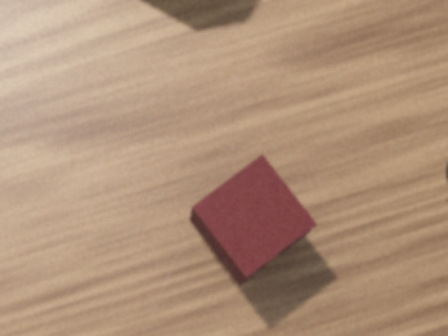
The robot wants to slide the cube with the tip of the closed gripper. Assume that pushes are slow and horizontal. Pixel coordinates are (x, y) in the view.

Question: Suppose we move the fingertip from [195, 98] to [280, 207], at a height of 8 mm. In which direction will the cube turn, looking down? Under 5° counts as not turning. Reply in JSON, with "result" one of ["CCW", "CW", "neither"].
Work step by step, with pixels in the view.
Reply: In the view, it goes mostly down.
The center of mass is at [250, 222].
The push's line passes right of the center of mass.
Pushing down, right of the center of mass, turns it clockwise.
Answer: {"result": "CW"}
